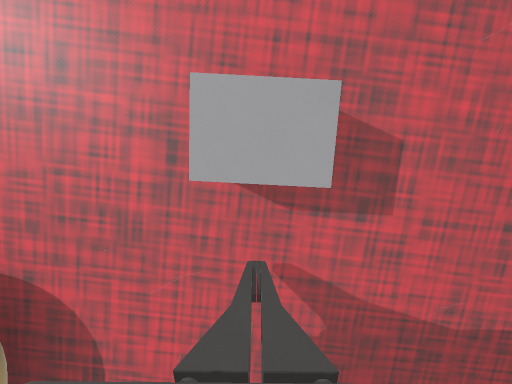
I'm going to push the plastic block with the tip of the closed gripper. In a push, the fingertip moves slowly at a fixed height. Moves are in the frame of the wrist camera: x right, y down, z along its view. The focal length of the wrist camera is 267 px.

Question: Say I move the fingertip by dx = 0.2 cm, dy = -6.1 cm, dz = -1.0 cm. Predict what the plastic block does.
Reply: It slides along with almost no turn.

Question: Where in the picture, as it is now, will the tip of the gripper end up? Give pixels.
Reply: (260, 145)

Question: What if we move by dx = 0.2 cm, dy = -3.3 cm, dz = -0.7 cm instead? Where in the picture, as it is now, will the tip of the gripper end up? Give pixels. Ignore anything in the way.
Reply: (260, 201)

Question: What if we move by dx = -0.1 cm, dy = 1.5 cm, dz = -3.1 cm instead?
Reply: (253, 321)
